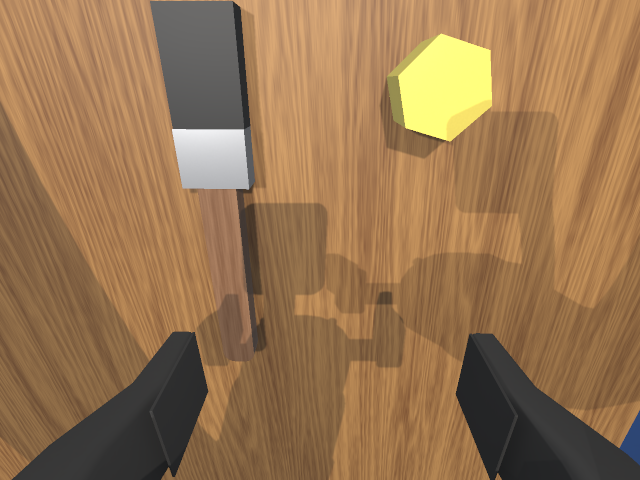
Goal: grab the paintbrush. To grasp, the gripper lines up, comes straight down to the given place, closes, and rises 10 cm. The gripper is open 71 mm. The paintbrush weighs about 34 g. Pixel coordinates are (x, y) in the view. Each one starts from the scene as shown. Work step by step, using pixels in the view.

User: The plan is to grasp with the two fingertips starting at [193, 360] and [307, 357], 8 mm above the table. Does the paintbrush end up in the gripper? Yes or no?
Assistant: Way in: clear.
The fingers overlap it by 4 mm from their tips.
Width at the pads: 17 mm
Once gripped, the pads press on it head-on.
Weight: about 34 g
Center of mass: [222, 199], 96 mm horizontally from the middle of where it's gripped
The pads can hold that.
Answer: Yes

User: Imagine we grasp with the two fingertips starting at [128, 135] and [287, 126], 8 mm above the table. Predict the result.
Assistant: Way in: clear.
The fingers overlap it by 5 mm from their tips.
Width at the pads: 31 mm
Once gripped, the pads press on it head-on.
Weight: about 34 g
Center of mass: [222, 199], 32 mm horizontally from the middle of where it's gripped
The pads can hold that.
Answer: It's held firmly, and lifts cleanly.

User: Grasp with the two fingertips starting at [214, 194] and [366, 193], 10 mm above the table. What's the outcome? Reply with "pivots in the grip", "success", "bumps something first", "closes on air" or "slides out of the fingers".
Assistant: Way in: a finger hits the paintbrush at [210, 188].
Answer: bumps something first

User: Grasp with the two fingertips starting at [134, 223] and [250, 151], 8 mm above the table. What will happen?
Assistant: Way in: a finger hits the paintbrush at [234, 130].
Answer: A finger hits the paintbrush on the way in.

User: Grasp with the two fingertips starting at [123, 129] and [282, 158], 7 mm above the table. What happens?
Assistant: Way in: clear.
The fingers overlap it by 6 mm from their tips.
Width at the pads: 35 mm
Once gripped, the pads press on it head-on.
Weight: about 34 g
Center of mass: [222, 199], 27 mm horizontally from the middle of where it's gripped
The pads can hold that.
Answer: It's held firmly, and lifts cleanly.
